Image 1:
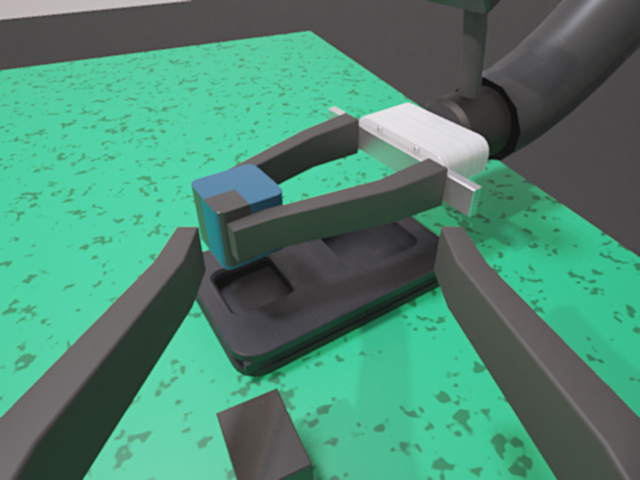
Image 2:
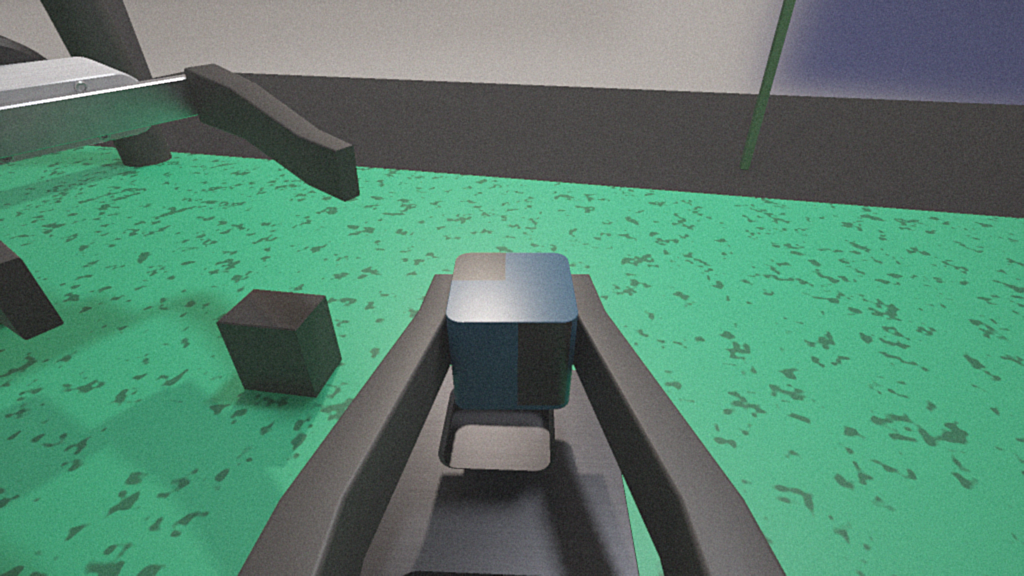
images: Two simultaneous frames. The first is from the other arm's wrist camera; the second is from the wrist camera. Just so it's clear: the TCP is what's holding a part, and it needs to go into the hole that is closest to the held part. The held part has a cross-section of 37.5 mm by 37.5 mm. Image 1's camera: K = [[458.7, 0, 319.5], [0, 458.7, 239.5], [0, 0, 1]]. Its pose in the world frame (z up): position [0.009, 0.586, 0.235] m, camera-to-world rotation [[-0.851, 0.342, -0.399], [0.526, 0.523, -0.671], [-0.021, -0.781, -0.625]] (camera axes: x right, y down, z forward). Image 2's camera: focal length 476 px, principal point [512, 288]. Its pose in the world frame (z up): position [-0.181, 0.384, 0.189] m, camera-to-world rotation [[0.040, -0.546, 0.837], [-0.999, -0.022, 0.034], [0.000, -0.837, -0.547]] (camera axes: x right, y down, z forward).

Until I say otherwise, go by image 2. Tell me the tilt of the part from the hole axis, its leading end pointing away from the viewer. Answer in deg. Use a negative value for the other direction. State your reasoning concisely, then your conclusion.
If it were straight, the part would be seen about 47° from end-on
It's seen about 45° from end-on
Its top leans 47 - 45 = 2° toward the viewer, so its leading end points away from the viewer
Answer: 2

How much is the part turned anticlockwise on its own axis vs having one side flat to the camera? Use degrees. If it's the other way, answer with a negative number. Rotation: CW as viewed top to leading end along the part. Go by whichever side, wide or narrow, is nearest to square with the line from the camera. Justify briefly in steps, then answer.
Across its leading end, its midline runs from [458, 368] to [565, 368]
Square to the camera, that would run from [458, 368] to [565, 368]
So it's rolled about 0°
Answer: 0

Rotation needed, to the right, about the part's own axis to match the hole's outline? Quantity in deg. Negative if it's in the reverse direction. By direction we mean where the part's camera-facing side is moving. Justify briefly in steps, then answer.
Across its leading end, its midline runs from [458, 368] to [565, 368]
Matched to the hole, that would run from [458, 366] to [565, 369]
So it's rolled about 2° to the right
Answer: -2

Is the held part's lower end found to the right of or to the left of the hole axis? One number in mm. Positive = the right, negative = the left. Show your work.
Leading end at [512, 368], hole at [499, 422]
Gap along the axis ≈ 27.6 mm
Pushed straight in, it lands at [512, 421]
Its miss has a component of 12.7 px to the right
Scale that way ≈ 2.61 px/mm
Offset = 12.7 / 2.61 = 4.9 mm
Answer: 4.9
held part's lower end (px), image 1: [242, 241]
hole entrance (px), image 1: [252, 281]
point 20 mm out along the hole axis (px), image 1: [248, 256]
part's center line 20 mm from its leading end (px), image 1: [239, 212]
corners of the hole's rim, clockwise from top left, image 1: [210, 275], [267, 252], [296, 288], [235, 315]
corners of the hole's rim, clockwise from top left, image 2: [456, 384], [548, 387], [551, 467], [440, 463]
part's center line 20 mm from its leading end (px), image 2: [512, 323]
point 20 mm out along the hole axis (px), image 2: [498, 384]
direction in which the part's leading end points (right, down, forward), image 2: [0.00, 0.82, 0.57]
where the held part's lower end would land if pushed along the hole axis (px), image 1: [248, 277]
